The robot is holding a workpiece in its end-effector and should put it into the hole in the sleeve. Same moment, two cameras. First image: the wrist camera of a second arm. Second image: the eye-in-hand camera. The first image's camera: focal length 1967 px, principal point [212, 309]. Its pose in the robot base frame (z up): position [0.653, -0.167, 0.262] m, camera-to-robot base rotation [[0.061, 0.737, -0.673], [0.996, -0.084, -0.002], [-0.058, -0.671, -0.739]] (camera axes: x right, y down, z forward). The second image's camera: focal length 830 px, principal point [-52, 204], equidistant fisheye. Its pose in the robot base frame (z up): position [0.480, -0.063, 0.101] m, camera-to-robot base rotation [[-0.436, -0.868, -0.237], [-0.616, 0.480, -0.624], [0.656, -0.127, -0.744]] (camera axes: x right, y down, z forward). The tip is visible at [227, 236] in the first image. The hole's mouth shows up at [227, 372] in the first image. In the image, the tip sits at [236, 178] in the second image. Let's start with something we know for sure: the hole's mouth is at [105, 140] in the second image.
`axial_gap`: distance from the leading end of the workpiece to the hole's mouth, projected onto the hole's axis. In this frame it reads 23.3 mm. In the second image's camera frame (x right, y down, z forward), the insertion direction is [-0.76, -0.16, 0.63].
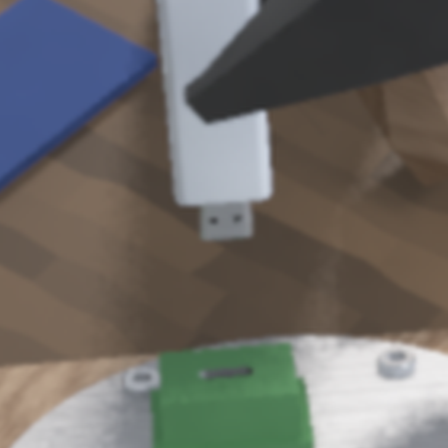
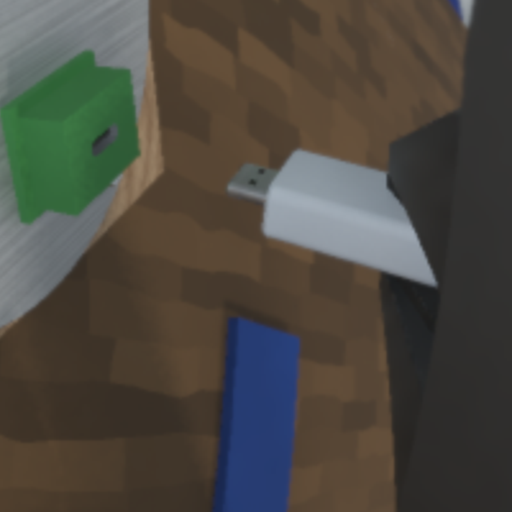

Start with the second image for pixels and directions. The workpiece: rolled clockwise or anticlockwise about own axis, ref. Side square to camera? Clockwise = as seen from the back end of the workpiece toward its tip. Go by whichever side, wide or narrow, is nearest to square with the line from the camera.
Anticlockwise
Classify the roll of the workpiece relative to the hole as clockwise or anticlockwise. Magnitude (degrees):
1.4° clockwise
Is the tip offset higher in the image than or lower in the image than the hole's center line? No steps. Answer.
Lower
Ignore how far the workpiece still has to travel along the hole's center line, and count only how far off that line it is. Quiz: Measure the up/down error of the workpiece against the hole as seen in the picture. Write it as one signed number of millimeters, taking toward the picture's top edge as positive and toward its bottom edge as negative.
-3 mm
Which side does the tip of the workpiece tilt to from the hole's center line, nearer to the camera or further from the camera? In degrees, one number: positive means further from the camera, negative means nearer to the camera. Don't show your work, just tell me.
-3.4
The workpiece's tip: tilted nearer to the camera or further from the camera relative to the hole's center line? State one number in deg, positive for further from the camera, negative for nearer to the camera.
-3.4
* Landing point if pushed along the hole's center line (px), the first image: [237, 364]
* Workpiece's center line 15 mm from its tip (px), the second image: [331, 205]
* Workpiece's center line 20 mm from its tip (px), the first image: [216, 114]
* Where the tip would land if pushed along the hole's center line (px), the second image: [101, 157]
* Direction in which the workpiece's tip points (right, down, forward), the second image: [-0.78, -0.26, 0.57]
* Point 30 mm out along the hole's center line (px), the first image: [213, 205]
